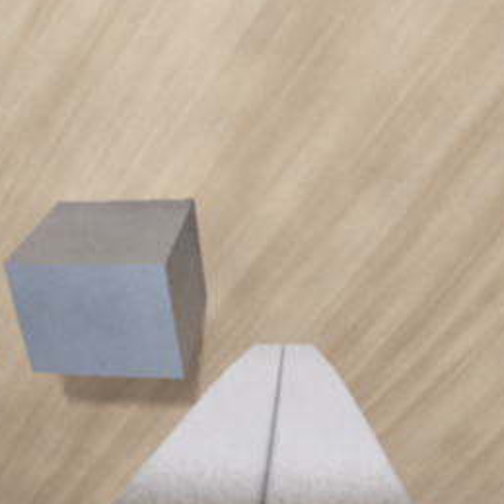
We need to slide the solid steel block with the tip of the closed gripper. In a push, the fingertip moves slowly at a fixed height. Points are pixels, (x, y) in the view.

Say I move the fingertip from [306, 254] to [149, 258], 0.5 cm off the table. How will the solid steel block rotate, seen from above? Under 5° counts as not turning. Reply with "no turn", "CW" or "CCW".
no turn
